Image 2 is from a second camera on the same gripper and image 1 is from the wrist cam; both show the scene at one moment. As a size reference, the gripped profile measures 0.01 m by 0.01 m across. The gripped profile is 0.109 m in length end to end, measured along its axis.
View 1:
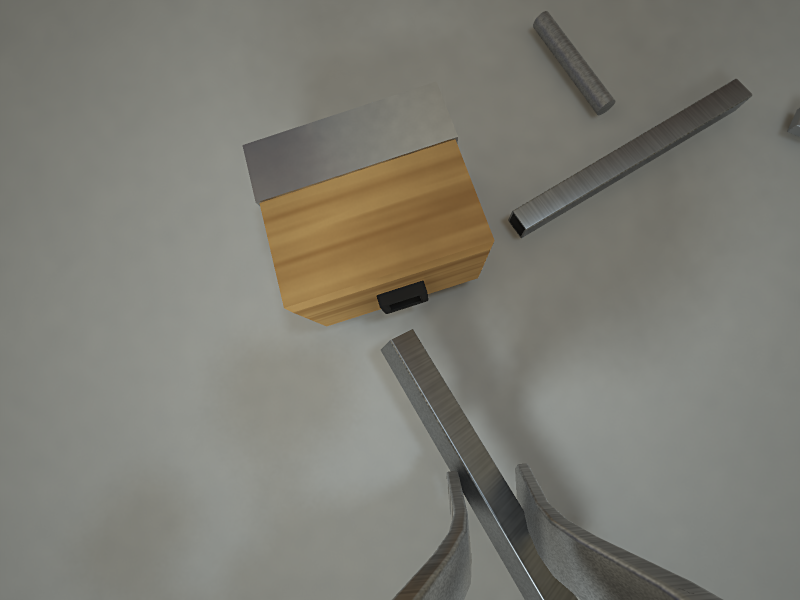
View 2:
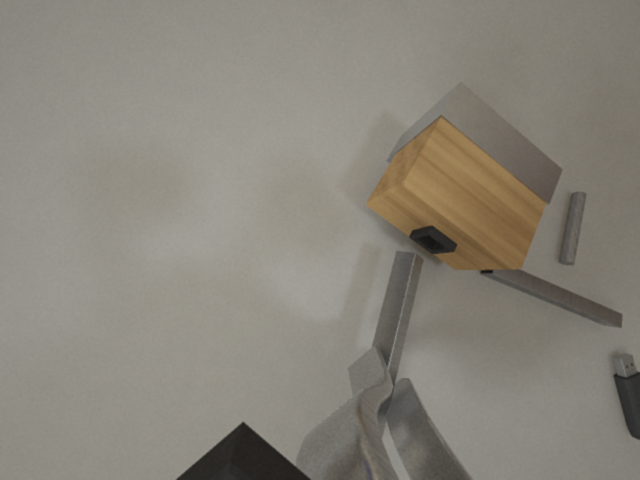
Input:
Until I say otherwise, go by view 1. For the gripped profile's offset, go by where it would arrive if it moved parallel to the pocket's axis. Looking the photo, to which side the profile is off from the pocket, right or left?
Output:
Left
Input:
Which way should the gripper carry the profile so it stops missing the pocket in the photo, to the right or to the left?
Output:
It should carry it to the right.
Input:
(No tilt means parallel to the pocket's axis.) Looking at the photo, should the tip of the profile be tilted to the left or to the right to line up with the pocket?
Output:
To the right.
